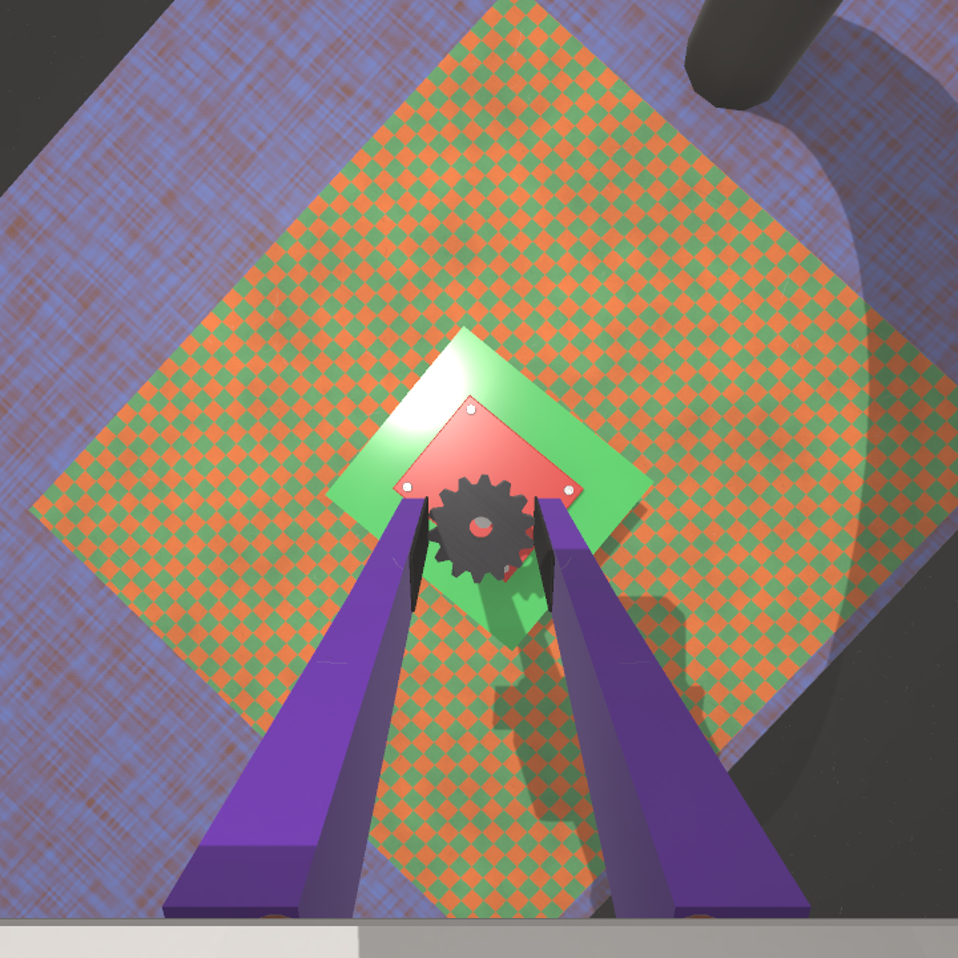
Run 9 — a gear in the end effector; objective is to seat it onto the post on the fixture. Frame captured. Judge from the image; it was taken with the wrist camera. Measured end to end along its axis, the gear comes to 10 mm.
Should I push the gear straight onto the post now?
Yes. It's lined up and straight, so guide it straight on.
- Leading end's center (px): (481, 525)
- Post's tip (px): (483, 519)
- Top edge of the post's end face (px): (483, 509)
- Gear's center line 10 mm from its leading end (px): (481, 529)
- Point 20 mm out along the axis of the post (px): (482, 523)
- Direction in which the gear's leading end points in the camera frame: [0.00, -0.03, 1.00]
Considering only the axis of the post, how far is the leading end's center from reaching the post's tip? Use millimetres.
Can't tell exactly from nearly end-on: probably 19 to 40 mm. A look from the side would help.
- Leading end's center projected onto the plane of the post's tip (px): (483, 519)
